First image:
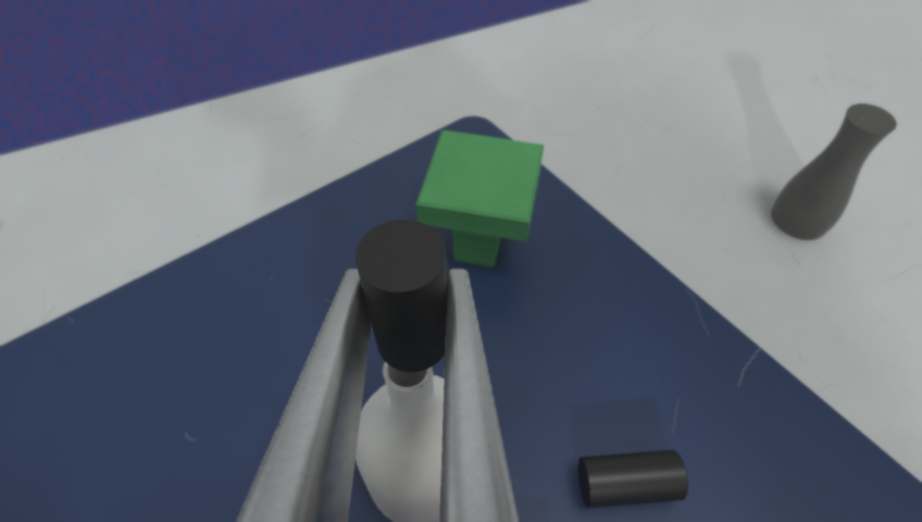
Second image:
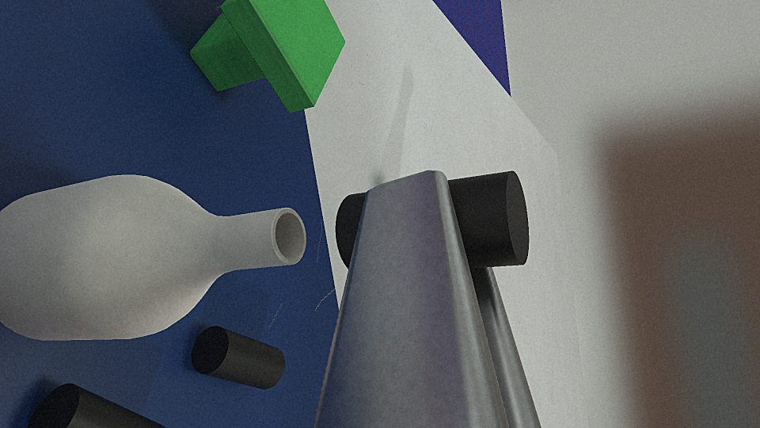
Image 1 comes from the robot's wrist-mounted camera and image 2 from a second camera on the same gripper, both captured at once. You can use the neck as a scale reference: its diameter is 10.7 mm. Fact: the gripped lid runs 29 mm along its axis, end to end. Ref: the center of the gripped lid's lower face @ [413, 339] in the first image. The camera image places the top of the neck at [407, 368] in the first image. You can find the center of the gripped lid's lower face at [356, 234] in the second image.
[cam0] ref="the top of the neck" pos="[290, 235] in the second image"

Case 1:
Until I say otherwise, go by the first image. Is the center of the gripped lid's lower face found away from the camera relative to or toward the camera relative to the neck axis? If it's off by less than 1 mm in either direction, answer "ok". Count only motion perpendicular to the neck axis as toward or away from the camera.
ok
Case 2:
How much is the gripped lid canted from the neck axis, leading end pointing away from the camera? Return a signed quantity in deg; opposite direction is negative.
1
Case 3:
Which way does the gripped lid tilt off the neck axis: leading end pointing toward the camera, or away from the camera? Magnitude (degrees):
1° away
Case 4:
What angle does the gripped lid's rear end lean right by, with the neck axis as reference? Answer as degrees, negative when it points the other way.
0
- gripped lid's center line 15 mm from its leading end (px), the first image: [407, 299]
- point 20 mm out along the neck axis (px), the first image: [399, 321]
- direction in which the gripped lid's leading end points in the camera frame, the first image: [0.00, 0.58, 0.81]
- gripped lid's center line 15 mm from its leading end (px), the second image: [435, 226]
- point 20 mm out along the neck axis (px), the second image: [386, 223]
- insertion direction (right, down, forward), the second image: [-0.89, 0.12, 0.44]
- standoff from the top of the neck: 13 mm
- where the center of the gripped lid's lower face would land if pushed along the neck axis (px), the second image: [296, 241]
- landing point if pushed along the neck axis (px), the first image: [417, 369]
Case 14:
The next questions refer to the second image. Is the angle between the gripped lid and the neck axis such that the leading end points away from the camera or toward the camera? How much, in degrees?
0°
